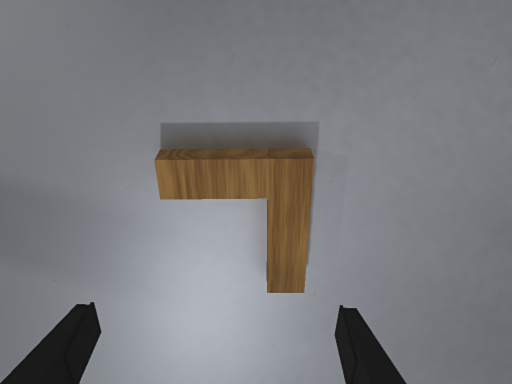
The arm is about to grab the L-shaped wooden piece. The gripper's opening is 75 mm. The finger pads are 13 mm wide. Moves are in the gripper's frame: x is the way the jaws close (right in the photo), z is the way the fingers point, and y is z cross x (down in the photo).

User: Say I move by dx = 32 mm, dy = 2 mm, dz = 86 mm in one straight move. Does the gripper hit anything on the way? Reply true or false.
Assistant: false

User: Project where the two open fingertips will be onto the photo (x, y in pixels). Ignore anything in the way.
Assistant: [221, 190] and [365, 193]
